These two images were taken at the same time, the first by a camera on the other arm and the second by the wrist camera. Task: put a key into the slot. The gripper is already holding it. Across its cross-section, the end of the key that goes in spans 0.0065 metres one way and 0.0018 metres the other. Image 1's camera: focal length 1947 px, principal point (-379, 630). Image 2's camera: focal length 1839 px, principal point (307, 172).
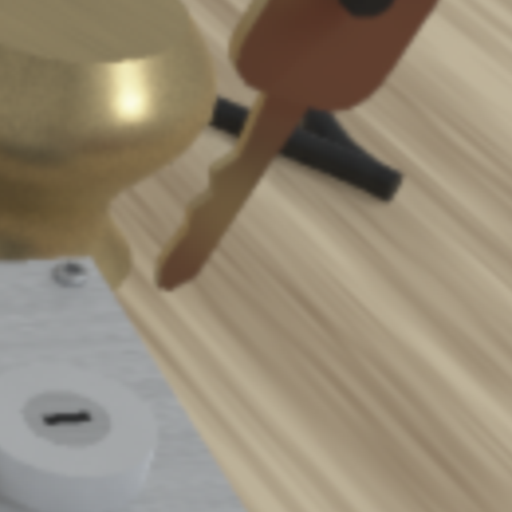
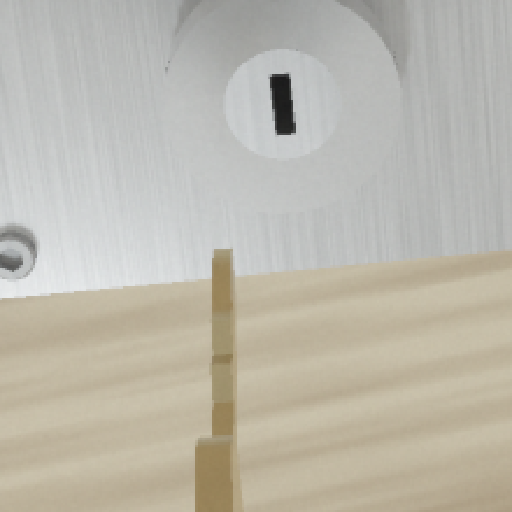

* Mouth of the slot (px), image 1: (66, 418)
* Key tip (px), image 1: (161, 286)
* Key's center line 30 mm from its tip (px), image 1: (291, 84)
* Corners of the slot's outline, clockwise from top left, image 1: (41, 415), (87, 412), (92, 421), (46, 425)
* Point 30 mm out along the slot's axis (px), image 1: (115, 237)
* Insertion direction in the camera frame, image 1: [-0.05, 0.71, 0.70]
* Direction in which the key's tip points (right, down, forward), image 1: [-0.35, 0.70, 0.63]
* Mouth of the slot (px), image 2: (282, 104)
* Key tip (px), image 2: (223, 256)
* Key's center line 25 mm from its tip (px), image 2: (224, 459)
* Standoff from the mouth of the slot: 26 mm
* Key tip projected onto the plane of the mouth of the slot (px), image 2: (228, 152)
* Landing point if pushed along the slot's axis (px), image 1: (115, 444)

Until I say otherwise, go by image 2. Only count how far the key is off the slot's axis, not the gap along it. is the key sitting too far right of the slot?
no

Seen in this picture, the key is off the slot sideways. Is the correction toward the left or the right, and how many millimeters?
Toward the right, 6 mm

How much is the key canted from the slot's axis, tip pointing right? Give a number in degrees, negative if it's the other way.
-1

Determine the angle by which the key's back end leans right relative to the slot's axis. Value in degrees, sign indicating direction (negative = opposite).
1

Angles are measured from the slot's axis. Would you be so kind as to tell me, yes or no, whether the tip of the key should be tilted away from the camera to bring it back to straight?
Yes

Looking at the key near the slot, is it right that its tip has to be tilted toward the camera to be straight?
No

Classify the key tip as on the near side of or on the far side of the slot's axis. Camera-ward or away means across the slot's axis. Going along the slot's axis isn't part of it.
Far side

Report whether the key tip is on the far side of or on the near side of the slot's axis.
Far side
